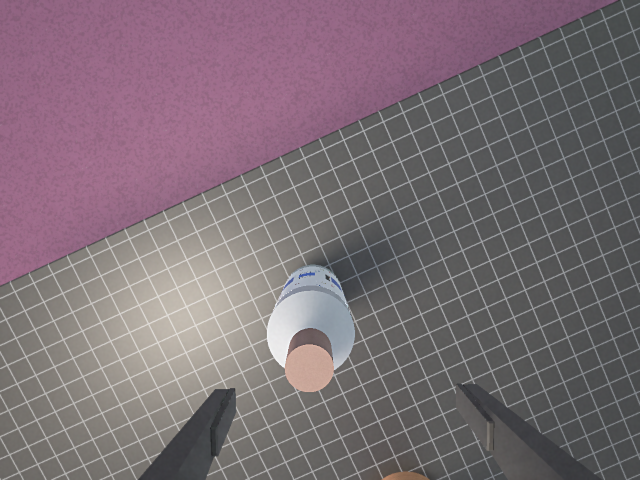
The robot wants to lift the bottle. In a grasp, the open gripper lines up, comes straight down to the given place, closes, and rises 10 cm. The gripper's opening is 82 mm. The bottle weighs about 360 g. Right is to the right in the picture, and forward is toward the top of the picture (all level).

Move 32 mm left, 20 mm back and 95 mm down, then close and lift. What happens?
It's held firmly, and lifts cleanly.
